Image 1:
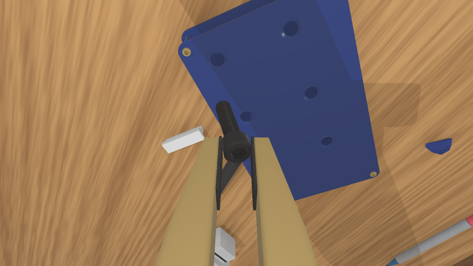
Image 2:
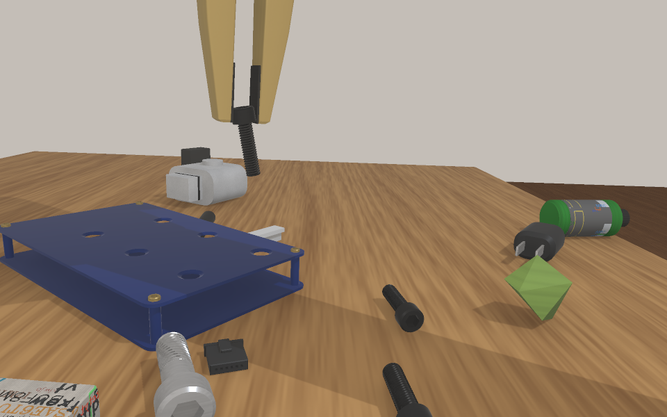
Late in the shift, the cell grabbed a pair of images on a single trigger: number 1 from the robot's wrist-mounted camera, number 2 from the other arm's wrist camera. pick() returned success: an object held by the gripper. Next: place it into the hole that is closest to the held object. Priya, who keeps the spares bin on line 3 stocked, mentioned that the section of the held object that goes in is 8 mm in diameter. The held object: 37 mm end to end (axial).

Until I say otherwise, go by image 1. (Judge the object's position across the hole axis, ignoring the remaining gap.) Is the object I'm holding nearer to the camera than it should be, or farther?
It's farther than it should be.

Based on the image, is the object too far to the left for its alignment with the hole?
No

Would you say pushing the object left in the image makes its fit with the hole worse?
No

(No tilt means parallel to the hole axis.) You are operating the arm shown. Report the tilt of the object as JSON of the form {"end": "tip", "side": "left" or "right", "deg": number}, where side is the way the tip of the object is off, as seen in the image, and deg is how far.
{"end": "tip", "side": "left", "deg": 10.3}

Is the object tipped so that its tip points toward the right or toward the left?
Its tip points toward the left.

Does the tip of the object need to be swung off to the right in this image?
Yes.
